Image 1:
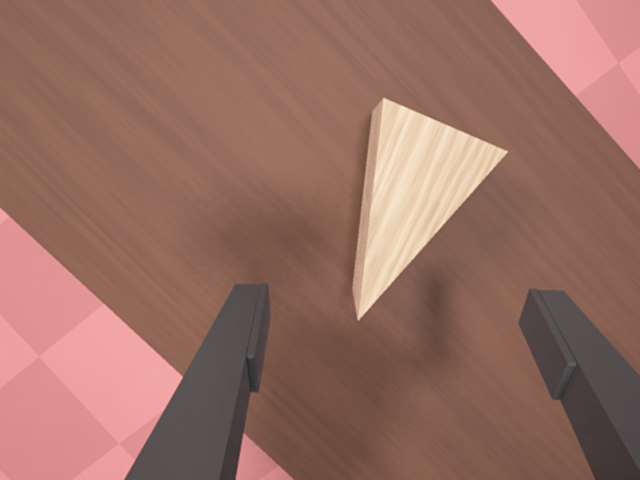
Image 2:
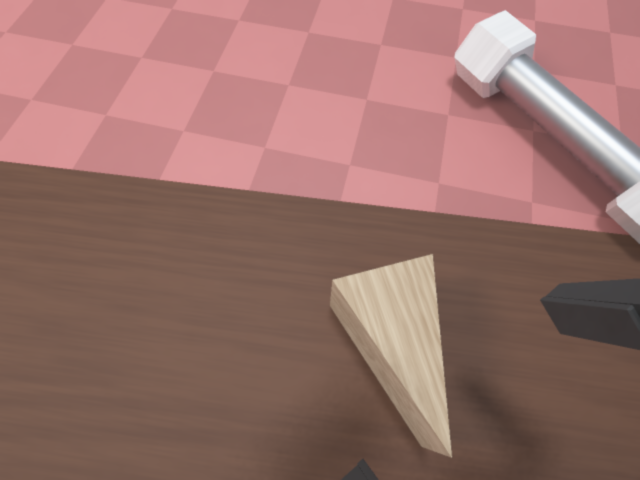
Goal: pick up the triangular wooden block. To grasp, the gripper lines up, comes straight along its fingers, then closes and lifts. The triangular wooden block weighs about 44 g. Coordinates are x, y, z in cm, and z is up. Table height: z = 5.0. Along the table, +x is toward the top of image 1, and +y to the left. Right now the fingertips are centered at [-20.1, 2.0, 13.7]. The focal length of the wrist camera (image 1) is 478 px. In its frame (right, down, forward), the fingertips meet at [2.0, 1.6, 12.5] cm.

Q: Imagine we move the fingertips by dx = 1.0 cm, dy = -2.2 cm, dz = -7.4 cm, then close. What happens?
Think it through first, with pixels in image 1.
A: Open fingertips: [345, 224] and [507, 227]
Their height above the table: 1.3 cm
Way in: clear.
The fingers overlap it by 3.6 cm from their tips.
Width at the pads: 2.3 cm
Once gripped, the pads press on it about 15° from head-on.
Weight: about 44 g
Center of mass: [405, 189]
The pads can hold that.
Answer: It's held firmly, and lifts cleanly.

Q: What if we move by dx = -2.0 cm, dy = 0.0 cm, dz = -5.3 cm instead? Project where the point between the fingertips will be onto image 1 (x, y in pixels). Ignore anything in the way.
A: [375, 311]

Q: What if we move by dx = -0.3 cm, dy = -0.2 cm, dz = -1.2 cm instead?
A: [397, 302]

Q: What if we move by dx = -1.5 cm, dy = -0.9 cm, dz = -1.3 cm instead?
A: [420, 337]

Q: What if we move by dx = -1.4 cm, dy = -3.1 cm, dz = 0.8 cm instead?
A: [524, 368]
